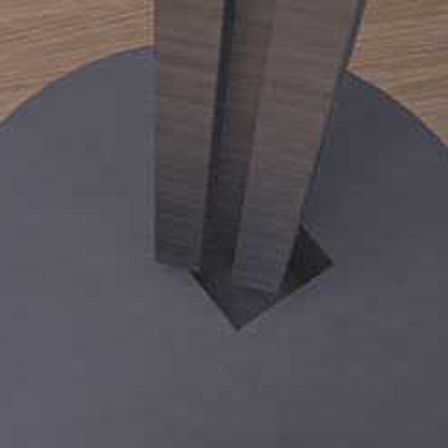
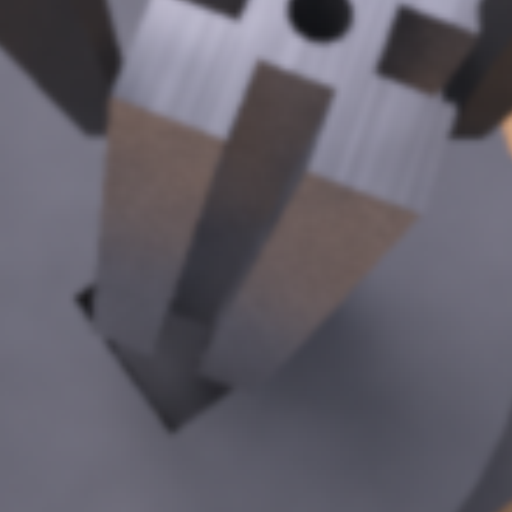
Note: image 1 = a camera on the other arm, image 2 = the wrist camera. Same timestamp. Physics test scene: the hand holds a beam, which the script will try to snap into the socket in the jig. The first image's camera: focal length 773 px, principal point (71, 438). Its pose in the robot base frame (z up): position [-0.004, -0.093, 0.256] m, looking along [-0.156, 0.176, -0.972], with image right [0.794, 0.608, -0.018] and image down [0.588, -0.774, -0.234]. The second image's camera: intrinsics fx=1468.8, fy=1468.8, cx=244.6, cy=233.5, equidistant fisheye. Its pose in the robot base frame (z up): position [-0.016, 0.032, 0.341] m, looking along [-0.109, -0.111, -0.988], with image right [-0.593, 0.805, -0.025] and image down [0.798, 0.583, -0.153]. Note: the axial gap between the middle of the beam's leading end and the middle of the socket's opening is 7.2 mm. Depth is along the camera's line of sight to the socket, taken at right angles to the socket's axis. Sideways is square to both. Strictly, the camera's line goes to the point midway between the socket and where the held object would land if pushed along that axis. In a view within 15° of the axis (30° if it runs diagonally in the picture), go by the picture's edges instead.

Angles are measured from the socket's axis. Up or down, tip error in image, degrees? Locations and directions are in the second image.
Down 4.9°

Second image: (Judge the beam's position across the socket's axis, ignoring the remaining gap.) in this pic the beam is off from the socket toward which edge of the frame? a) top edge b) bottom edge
a

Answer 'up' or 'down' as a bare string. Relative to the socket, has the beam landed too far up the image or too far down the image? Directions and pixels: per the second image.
up

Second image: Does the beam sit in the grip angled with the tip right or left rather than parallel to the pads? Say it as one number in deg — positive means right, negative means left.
-6.6

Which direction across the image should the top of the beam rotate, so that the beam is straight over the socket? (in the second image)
Left

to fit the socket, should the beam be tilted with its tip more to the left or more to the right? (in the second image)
right

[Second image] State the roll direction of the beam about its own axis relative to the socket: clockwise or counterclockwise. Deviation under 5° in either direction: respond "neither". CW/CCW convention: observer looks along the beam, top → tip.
Counterclockwise

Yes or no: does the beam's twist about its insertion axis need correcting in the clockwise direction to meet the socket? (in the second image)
Yes

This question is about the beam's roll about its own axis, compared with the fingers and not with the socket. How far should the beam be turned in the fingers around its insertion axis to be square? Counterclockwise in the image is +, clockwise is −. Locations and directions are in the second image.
19.9°
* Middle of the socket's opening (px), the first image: (247, 250)
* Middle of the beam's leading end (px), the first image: (233, 227)
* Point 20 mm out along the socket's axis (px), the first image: (265, 208)
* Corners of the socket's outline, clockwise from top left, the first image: (161, 237), (257, 174), (334, 263), (236, 331)
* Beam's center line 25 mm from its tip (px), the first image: (245, 153)
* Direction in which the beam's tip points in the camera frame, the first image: [0.10, 0.37, 0.92]
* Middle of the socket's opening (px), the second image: (190, 316)
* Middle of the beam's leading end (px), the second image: (202, 285)
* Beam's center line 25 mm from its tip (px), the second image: (216, 253)
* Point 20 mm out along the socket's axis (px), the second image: (183, 304)
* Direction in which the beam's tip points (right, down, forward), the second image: [-0.12, 0.24, 0.97]
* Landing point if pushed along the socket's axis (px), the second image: (204, 289)
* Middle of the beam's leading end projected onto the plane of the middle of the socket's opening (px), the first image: (228, 241)
